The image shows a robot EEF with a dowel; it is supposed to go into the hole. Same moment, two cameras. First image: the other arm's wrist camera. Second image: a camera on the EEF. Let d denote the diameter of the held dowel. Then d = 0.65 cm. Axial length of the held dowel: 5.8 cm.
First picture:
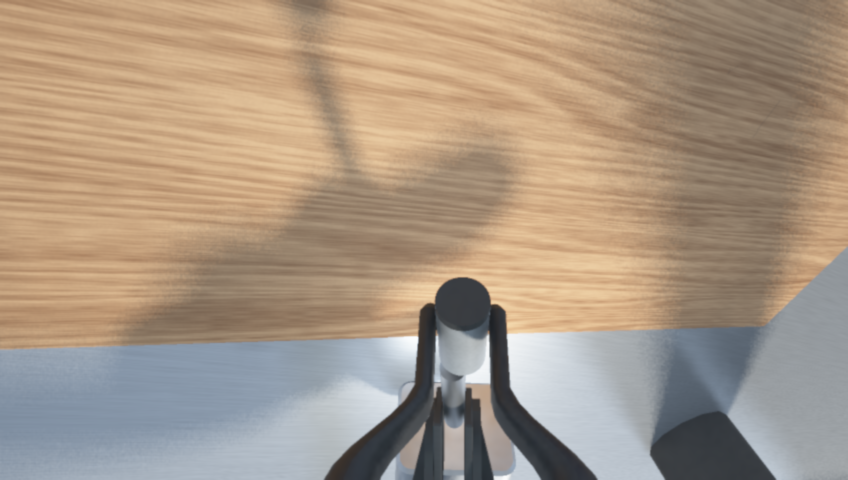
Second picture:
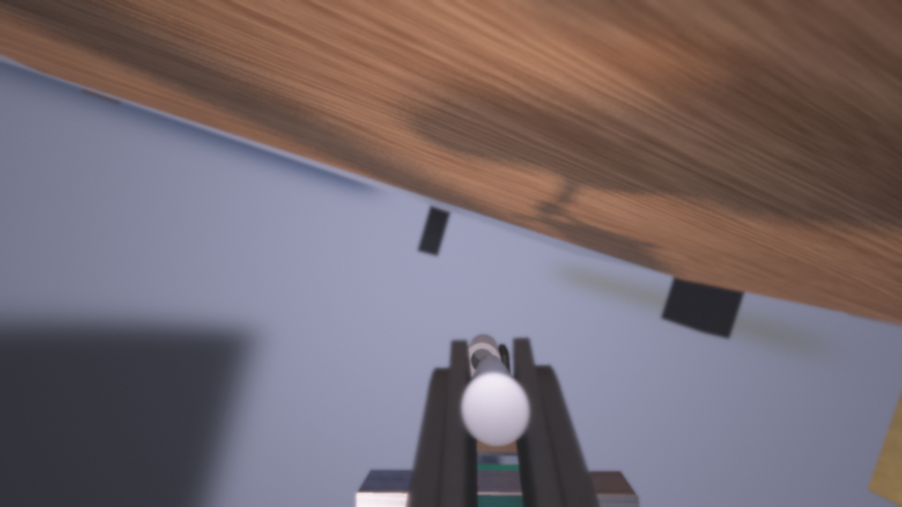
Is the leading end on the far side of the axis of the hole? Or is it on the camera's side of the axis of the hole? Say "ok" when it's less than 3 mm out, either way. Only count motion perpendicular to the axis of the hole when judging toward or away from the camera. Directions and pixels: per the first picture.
ok
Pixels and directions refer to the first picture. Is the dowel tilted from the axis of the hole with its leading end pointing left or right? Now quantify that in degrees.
0°
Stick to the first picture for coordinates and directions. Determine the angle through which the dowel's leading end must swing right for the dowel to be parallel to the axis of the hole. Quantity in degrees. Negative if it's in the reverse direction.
0
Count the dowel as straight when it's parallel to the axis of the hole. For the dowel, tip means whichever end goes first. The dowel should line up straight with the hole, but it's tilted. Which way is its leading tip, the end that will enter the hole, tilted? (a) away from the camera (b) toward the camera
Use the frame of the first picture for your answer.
b
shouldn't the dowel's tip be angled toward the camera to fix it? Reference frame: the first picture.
no
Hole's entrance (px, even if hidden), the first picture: (462, 353)
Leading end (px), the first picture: (452, 368)
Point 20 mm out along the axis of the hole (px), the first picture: (462, 385)
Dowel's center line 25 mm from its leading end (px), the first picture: (453, 393)
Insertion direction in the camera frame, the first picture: [-0.06, -0.60, -0.80]
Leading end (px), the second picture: (490, 366)
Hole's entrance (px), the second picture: (482, 360)
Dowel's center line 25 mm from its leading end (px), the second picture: (491, 376)
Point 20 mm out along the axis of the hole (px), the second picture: (481, 374)
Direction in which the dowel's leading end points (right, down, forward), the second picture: [0.11, 0.27, 0.96]
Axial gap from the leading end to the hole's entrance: 7 mm
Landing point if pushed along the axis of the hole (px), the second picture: (490, 362)
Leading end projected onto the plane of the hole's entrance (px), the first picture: (452, 356)
